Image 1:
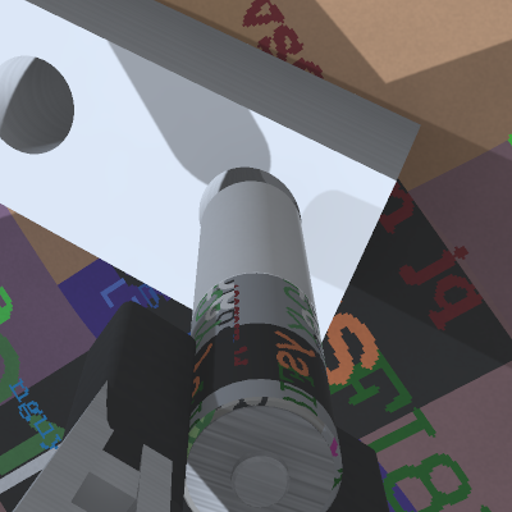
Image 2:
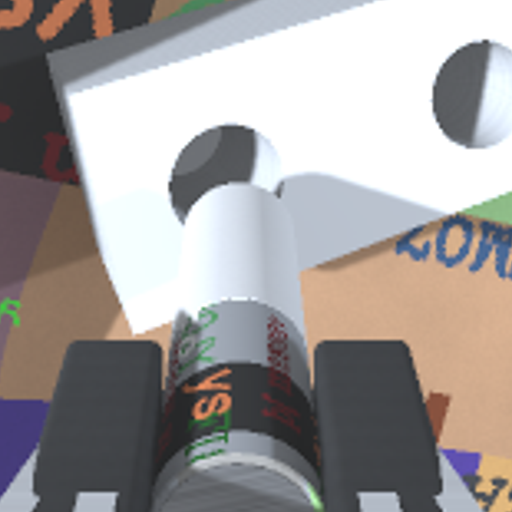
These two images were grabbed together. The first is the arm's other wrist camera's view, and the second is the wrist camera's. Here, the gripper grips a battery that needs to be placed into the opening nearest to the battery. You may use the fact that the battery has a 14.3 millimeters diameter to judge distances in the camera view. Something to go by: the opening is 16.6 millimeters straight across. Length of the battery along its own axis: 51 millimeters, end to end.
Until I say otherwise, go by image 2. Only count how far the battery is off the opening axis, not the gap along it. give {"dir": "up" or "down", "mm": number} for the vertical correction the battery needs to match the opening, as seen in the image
{"dir": "up", "mm": 4}

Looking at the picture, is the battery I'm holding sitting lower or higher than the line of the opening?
lower

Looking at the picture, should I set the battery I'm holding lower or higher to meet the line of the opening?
higher

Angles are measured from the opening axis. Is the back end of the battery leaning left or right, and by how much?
Left, 16°

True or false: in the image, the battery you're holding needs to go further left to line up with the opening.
False

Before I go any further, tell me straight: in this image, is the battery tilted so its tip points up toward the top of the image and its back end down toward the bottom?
Yes
